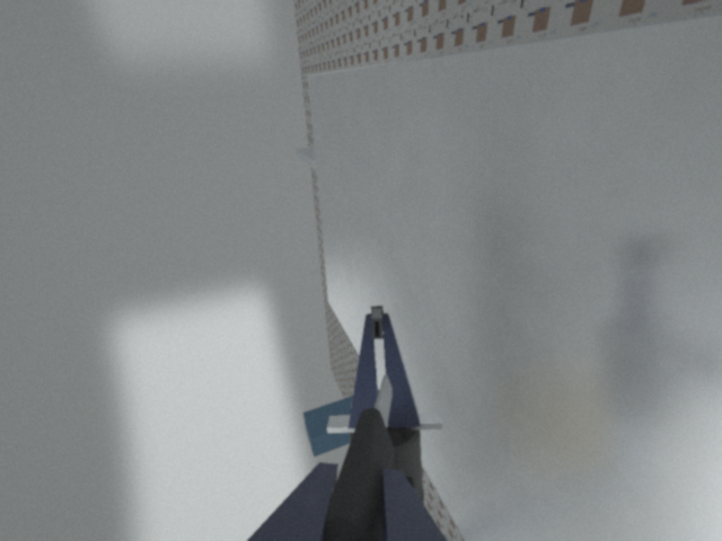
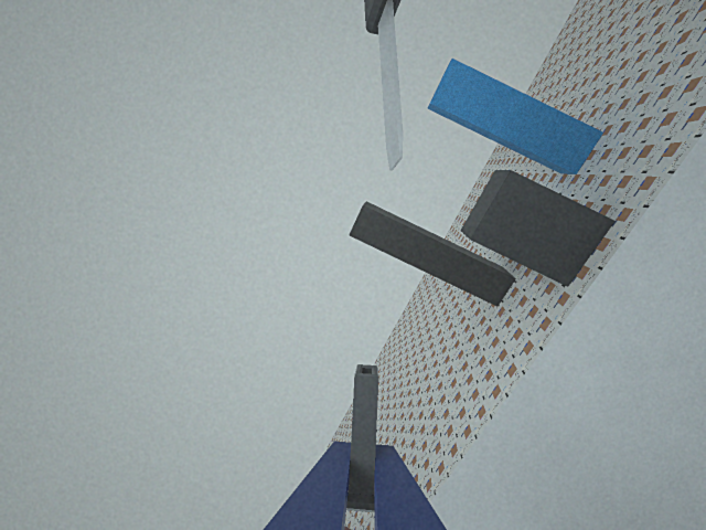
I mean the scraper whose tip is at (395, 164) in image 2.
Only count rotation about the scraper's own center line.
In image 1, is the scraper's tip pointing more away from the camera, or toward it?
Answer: Away

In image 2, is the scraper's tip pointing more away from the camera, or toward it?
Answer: Toward

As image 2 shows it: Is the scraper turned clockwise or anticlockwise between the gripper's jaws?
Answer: Clockwise
